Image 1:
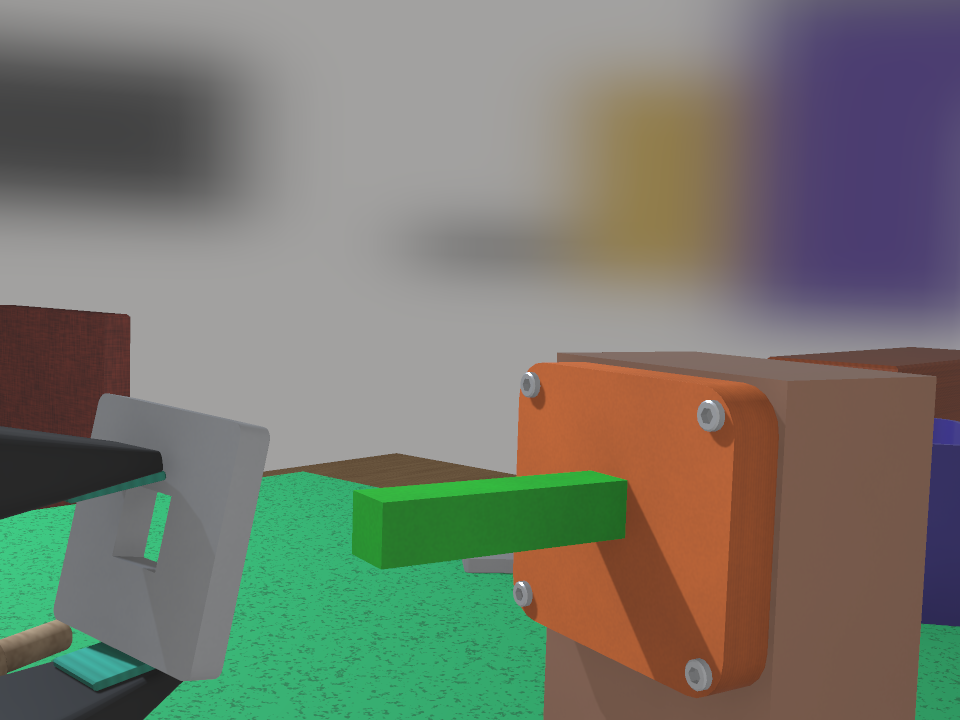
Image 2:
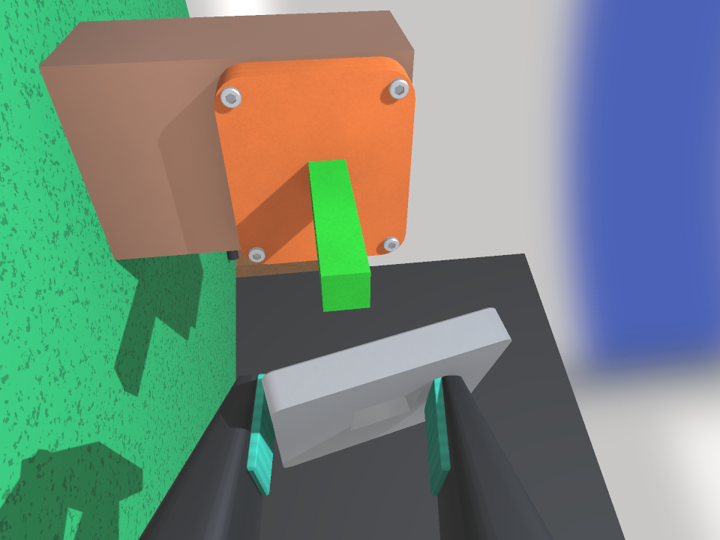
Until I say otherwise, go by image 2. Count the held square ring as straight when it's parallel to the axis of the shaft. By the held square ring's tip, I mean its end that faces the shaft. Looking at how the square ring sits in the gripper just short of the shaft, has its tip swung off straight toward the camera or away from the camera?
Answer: Its tip has swung 20° toward the camera.
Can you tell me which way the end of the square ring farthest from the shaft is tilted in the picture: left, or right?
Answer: Right
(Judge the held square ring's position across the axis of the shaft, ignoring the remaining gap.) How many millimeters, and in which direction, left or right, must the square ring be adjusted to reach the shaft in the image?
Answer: 2.5 mm, left
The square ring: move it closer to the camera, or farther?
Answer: Farther
